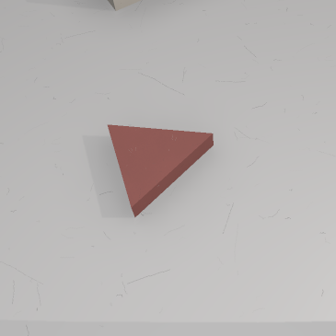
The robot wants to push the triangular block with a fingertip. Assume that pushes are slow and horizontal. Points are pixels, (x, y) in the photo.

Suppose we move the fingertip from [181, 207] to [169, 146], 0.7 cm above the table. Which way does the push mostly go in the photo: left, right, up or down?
up

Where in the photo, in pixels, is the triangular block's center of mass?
[152, 159]

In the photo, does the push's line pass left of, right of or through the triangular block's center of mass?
Right of it

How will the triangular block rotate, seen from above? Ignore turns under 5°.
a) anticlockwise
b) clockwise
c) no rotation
a
